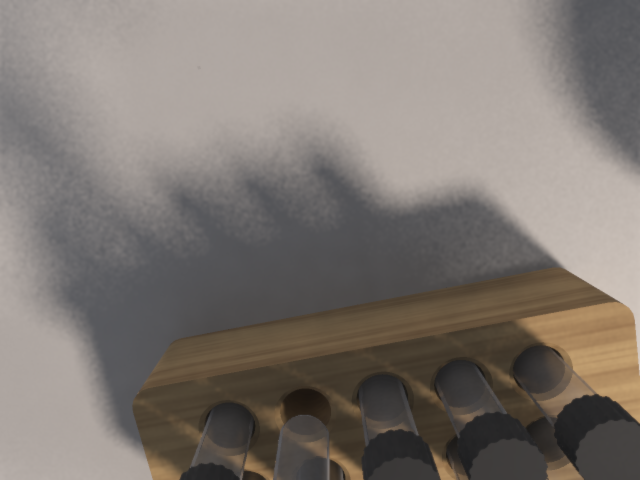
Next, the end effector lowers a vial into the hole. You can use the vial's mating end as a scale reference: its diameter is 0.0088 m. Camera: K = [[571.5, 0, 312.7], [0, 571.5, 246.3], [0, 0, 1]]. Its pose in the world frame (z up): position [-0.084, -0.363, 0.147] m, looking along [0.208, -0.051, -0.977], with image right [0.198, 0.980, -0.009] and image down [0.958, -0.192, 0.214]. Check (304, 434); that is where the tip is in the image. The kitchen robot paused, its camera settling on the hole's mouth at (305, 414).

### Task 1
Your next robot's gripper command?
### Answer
It's lined up and straight, so push it straight in.
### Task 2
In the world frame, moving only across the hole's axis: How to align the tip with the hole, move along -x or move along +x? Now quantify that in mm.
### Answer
0 mm
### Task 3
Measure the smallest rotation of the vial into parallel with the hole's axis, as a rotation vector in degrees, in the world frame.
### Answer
[-1, -2, 0]
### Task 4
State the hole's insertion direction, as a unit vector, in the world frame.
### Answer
[0.00, 0.00, -1.00]
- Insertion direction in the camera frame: [0.01, -0.21, 0.98]
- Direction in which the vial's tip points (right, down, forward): [0.02, -0.24, 0.97]
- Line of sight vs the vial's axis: 32°
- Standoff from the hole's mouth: 7 mm
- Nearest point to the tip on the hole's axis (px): (304, 434)
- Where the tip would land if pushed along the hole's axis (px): (305, 414)
